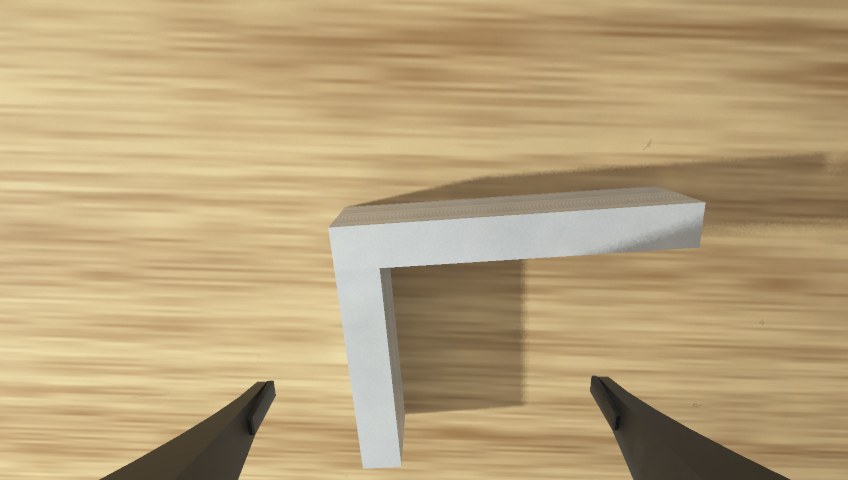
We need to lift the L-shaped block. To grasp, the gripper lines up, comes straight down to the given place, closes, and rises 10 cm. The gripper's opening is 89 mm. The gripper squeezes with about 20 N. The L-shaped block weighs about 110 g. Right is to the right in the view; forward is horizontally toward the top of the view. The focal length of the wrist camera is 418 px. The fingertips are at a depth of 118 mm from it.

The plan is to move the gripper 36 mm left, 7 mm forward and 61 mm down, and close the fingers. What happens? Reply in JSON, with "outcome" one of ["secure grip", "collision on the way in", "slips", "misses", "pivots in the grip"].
{"outcome": "secure grip"}

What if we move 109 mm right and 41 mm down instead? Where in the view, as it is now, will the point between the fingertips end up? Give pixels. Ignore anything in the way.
[722, 317]
